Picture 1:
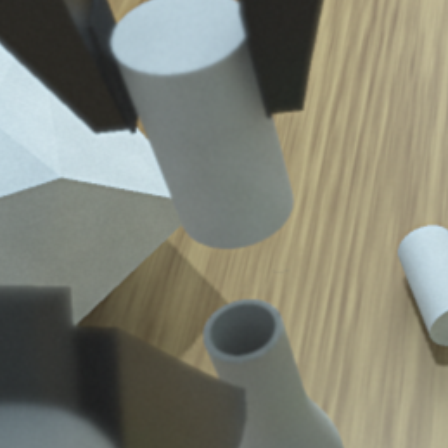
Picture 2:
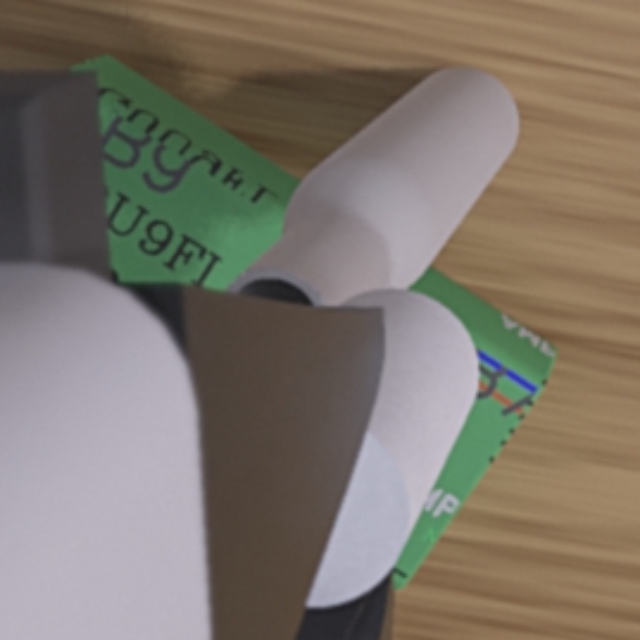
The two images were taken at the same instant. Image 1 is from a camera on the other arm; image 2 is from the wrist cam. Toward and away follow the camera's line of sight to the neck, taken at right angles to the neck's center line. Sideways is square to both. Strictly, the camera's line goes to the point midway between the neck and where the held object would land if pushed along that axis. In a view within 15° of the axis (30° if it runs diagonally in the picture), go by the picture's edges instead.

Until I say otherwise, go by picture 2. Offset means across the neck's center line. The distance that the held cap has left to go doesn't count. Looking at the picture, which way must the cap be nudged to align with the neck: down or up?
Up
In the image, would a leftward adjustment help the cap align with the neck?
Yes
